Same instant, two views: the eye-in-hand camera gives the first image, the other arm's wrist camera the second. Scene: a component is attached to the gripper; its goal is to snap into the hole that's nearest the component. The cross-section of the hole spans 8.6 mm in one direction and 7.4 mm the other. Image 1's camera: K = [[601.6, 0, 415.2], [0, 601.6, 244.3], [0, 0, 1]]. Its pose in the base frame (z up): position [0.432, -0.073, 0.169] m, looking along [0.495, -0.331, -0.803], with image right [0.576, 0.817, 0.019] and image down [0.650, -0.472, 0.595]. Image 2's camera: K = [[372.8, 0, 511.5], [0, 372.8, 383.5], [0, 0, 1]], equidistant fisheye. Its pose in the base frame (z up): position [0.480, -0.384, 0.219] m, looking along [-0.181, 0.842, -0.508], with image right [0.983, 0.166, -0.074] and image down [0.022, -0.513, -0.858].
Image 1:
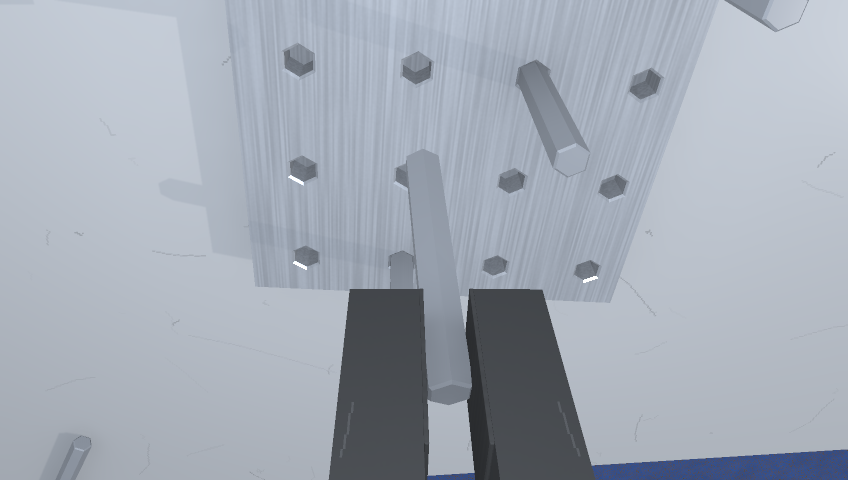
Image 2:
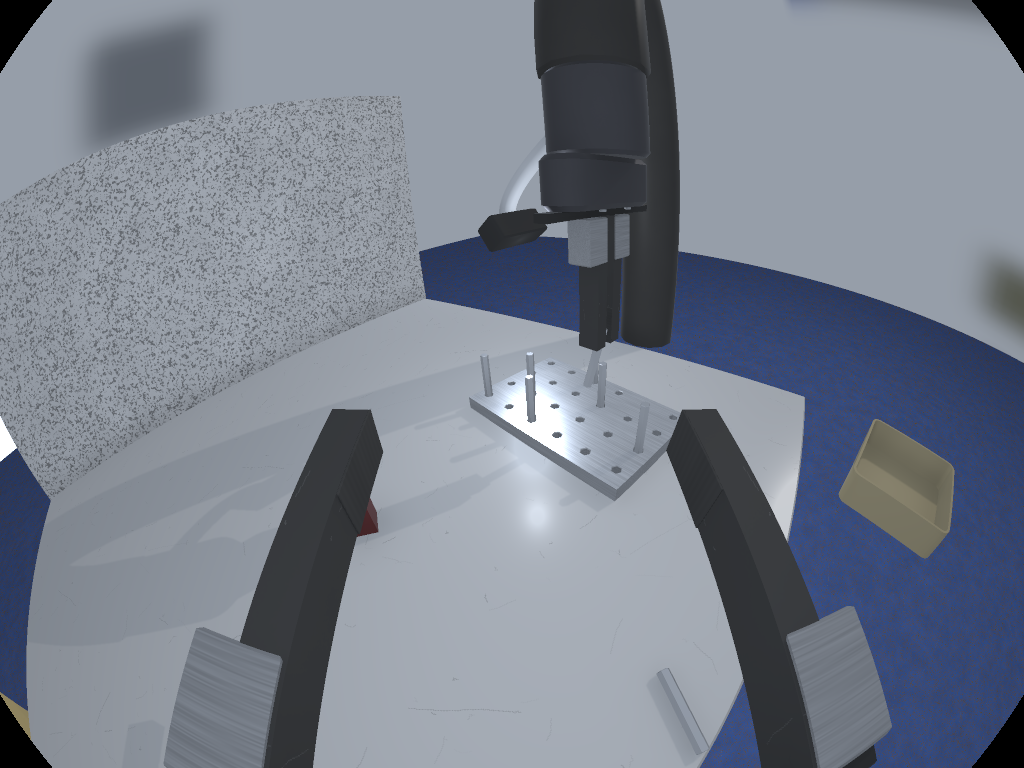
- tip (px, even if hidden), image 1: [422, 161]
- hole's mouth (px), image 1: [416, 70]
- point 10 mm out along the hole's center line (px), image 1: [417, 84]
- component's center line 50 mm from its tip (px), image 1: [446, 361]
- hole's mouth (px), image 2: [580, 419]
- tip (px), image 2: [587, 385]
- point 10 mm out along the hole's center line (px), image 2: [580, 410]
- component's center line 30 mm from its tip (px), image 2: [595, 356]
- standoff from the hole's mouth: 39 mm
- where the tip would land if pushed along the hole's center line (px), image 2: [585, 421]
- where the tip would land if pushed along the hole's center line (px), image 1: [418, 92]
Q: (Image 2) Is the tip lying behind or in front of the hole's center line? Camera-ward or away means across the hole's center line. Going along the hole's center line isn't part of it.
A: in front
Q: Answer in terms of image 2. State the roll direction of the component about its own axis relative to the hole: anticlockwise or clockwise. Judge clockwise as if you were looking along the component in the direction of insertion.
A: anticlockwise
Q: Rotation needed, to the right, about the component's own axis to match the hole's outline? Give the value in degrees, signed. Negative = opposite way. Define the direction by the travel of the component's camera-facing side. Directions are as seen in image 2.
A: -4
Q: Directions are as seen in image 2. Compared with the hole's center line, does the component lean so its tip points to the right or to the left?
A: left
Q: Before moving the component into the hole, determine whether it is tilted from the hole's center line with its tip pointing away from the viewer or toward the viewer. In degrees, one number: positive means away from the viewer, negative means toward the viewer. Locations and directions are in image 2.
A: 4
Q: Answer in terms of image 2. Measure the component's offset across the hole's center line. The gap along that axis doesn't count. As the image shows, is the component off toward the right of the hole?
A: Yes
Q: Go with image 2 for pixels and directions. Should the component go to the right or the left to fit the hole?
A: It should go to the left.
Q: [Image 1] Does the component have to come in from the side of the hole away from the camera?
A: Yes
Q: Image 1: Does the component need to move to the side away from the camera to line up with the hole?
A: No
